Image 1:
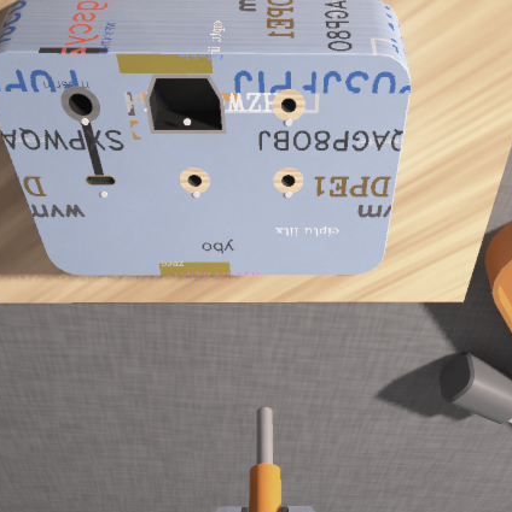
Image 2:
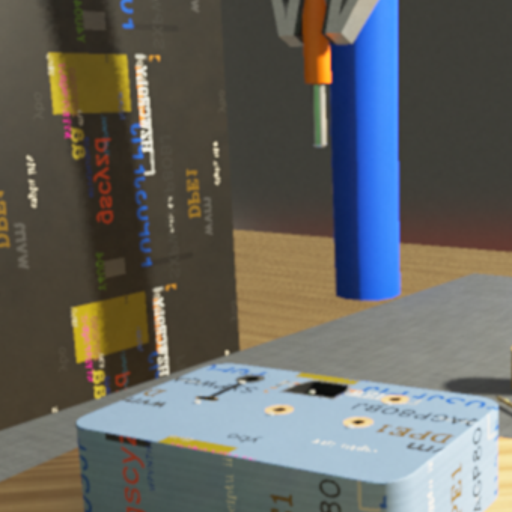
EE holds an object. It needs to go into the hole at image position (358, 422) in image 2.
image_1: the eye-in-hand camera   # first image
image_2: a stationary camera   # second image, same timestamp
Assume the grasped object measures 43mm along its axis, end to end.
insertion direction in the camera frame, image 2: [0.02, 0.98, 0.21]
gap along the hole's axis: 85 mm
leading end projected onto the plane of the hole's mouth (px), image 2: (329, 424)
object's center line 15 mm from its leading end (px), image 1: (264, 460)
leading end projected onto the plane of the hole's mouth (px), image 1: (266, 195)
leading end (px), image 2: (319, 146)
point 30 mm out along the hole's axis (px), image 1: (289, 244)
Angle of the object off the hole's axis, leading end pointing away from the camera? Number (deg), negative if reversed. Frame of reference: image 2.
1
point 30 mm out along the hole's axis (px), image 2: (355, 328)
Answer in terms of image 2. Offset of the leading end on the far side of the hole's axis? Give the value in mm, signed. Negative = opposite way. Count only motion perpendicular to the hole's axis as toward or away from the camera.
-1
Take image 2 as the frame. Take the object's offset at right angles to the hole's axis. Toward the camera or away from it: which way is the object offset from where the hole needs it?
Toward
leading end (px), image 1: (264, 409)
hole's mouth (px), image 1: (288, 180)
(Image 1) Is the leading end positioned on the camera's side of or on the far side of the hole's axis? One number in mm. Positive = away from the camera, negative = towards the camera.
6
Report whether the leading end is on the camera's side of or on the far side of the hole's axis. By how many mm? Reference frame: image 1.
6 mm to the far side
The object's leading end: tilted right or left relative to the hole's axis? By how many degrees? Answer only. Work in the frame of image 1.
1 deg left
